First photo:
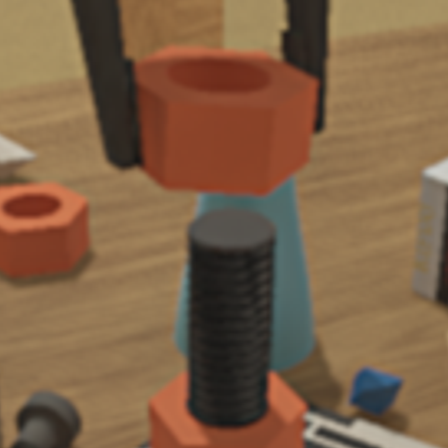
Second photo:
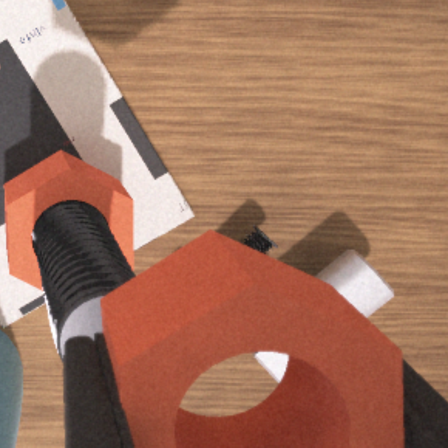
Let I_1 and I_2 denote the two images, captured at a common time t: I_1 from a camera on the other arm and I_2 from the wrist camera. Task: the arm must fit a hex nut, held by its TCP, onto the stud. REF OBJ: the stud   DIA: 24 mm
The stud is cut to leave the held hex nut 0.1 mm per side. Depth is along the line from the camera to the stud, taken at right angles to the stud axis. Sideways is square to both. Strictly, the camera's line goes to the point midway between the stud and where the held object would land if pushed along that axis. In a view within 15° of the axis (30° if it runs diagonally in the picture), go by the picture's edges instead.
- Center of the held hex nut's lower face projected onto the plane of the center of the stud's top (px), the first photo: [213, 262]
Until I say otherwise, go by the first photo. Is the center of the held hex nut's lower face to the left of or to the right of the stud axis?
Left
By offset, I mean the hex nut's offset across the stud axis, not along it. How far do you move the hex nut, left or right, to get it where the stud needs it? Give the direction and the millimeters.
4.5 mm right
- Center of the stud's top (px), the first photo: [231, 226]
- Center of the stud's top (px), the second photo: [109, 341]
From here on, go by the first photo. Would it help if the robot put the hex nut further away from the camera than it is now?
Yes
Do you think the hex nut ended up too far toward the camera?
Yes
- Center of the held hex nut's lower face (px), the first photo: [213, 158]
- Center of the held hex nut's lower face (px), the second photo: [216, 351]
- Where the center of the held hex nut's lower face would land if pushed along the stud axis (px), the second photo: [168, 277]
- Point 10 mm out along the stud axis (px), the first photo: [231, 191]
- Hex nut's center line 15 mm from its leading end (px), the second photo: [247, 407]
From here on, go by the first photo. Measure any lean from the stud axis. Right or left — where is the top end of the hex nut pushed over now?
It is pushed over to the right.
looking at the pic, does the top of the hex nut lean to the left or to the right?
right
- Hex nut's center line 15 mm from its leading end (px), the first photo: [217, 97]
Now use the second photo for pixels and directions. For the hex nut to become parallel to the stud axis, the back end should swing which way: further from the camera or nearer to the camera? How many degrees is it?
3° further
